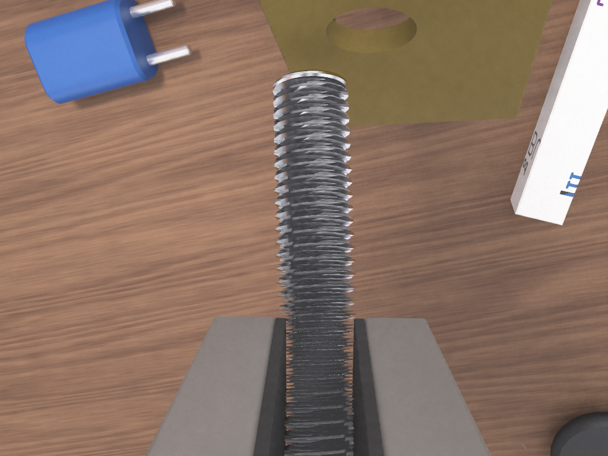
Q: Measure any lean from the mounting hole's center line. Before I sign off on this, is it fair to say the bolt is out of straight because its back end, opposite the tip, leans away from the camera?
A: Yes
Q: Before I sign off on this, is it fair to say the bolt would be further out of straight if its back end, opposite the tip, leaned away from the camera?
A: Yes
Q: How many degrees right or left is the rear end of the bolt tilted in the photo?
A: 2° right.
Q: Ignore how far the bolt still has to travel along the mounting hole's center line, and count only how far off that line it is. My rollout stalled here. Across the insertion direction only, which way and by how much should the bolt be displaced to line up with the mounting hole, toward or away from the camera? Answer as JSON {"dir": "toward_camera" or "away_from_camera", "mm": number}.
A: {"dir": "toward_camera", "mm": 5}
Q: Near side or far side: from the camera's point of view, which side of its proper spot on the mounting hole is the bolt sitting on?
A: Far side
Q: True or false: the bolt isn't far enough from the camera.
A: False
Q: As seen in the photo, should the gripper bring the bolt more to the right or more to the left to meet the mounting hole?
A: It should bring it more to the right.
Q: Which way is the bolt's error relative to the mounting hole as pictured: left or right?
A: Left
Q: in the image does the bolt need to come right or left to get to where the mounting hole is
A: right
